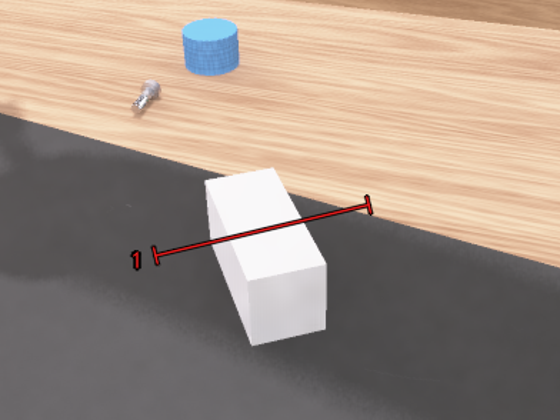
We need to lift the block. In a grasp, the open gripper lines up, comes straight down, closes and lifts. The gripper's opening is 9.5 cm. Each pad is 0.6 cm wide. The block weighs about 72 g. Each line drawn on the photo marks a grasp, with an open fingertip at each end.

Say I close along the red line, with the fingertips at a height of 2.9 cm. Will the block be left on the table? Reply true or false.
false
